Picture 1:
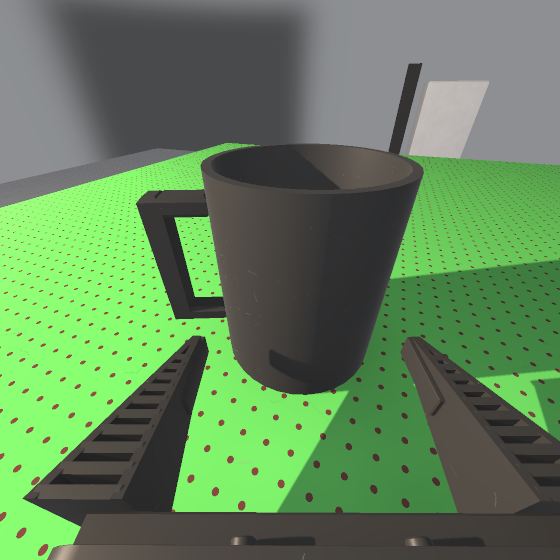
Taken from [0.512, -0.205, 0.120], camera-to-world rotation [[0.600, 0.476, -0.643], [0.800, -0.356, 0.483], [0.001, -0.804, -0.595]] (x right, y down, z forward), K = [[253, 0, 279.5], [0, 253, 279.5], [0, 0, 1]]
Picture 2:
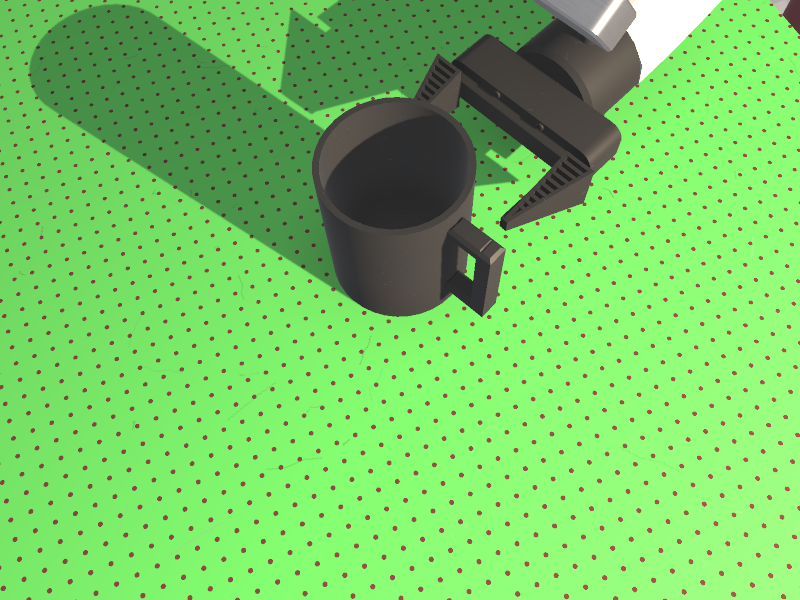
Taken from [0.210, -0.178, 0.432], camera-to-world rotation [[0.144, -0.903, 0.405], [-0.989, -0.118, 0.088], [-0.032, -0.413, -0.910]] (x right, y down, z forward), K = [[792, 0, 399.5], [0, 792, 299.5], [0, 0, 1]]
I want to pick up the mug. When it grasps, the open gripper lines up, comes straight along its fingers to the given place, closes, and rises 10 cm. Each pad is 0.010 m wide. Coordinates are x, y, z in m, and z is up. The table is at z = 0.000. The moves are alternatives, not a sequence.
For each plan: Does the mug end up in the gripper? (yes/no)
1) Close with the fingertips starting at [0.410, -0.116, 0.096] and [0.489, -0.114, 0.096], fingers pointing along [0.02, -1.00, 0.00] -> no
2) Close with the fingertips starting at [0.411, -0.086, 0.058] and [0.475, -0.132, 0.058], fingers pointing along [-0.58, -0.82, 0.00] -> no
